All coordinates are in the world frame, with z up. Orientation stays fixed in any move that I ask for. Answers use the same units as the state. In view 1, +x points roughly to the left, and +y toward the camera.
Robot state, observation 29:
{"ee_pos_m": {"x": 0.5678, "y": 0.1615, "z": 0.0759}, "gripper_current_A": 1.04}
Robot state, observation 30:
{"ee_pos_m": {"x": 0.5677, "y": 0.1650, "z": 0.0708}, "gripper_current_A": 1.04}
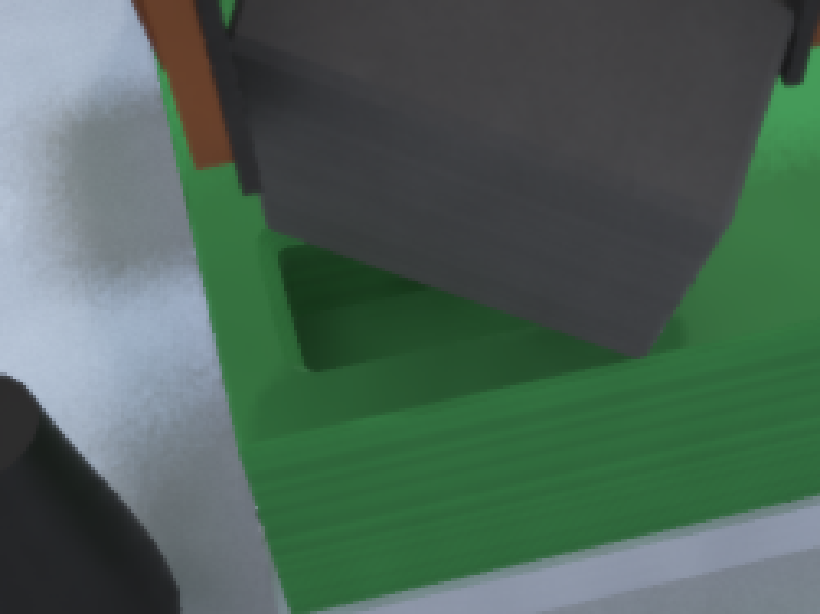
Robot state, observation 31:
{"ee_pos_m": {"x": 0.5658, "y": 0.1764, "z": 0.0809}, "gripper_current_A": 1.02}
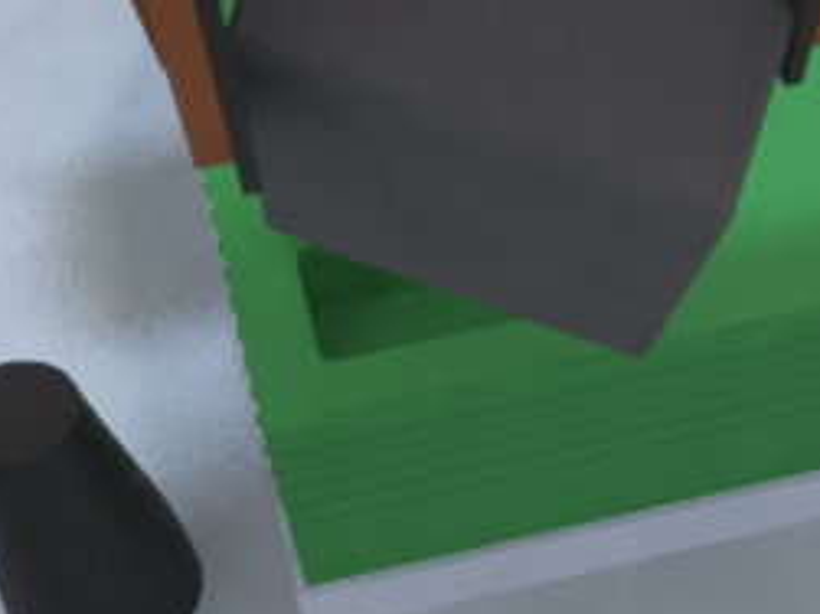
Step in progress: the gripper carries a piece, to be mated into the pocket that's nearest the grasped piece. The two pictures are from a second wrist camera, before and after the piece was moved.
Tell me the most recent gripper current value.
1.02 A
